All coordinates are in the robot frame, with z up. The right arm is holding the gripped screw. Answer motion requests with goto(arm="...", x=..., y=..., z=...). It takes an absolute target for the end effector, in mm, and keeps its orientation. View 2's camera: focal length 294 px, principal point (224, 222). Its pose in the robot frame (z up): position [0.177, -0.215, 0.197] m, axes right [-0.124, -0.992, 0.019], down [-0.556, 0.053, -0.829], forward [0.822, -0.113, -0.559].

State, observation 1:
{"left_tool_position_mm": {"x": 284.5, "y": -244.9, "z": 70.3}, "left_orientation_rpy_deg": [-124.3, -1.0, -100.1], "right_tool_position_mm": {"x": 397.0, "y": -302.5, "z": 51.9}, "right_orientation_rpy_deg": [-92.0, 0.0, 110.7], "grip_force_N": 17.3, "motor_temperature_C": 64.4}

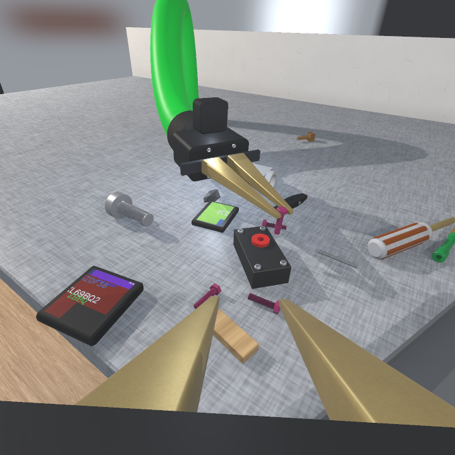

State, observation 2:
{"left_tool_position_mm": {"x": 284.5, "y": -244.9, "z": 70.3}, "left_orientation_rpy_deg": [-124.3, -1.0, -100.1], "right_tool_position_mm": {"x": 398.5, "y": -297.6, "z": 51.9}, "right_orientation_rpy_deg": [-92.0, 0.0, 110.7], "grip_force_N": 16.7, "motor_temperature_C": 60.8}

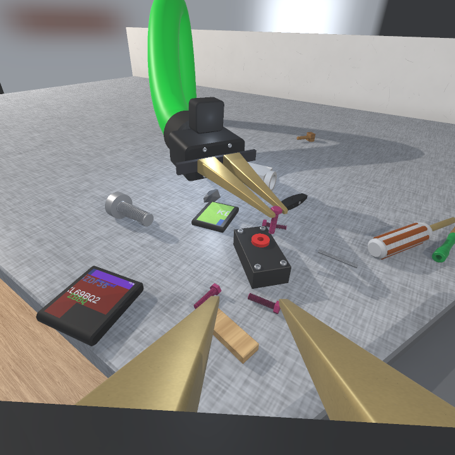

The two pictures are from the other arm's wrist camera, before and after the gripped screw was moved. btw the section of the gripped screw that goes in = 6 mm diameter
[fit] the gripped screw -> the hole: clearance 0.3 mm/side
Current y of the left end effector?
-244.9
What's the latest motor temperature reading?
60.8 C
